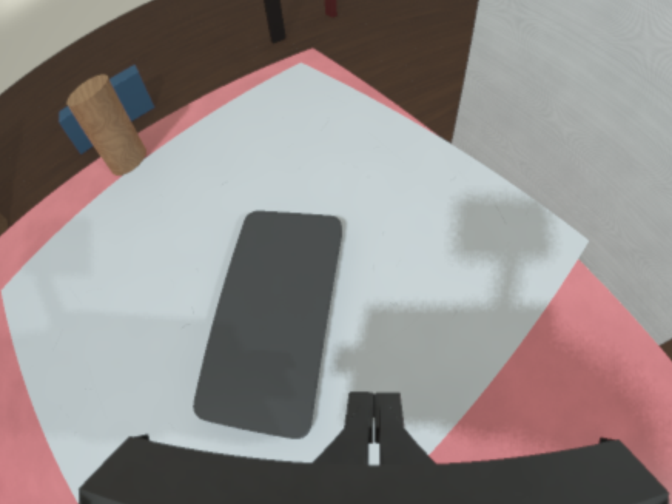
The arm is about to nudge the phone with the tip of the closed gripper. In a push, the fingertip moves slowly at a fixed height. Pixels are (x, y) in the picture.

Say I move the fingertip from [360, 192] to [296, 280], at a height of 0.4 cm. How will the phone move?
It slides along with almost no turn.
